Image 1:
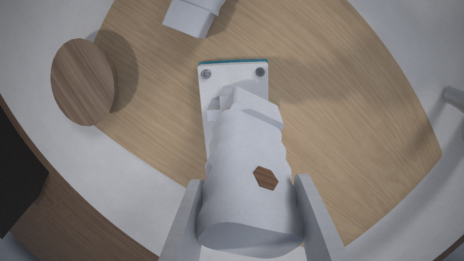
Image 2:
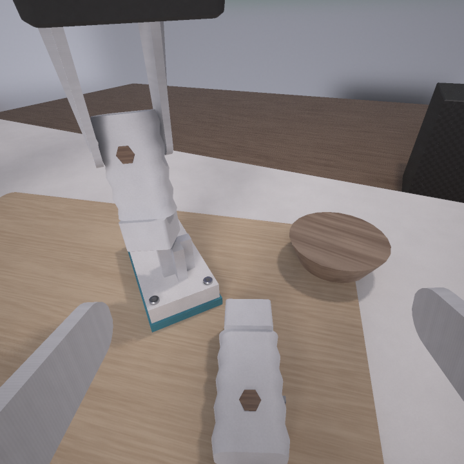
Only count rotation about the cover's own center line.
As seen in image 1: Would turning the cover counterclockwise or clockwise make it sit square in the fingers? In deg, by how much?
Counterclockwise, 31 degrees
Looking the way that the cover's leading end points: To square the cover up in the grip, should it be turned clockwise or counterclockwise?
Counterclockwise
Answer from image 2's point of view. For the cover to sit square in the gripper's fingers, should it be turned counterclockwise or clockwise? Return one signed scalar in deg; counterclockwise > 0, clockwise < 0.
31
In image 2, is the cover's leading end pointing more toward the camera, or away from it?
Away
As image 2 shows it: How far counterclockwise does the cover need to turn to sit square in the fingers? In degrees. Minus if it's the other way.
31
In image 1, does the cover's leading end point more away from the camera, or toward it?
Away
